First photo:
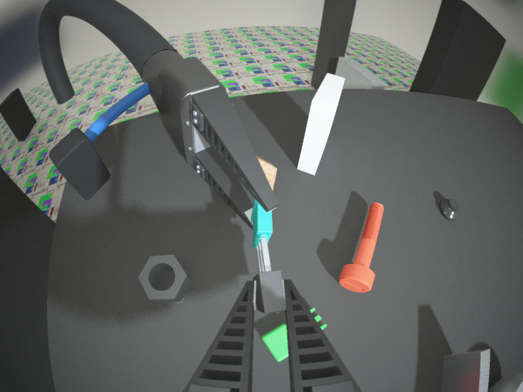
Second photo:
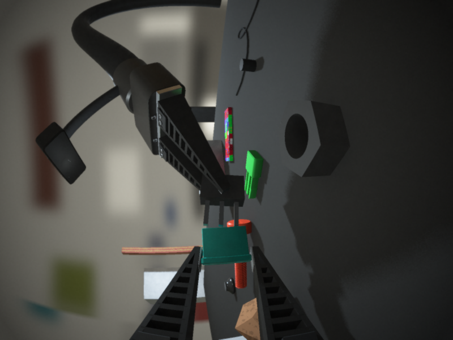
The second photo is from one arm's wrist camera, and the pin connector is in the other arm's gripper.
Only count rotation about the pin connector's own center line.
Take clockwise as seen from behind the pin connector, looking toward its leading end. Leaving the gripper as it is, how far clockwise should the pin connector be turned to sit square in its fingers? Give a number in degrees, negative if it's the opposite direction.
-10
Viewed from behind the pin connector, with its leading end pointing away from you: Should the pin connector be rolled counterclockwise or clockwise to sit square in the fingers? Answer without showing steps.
Counterclockwise
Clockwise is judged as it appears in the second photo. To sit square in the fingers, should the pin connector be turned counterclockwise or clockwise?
Clockwise
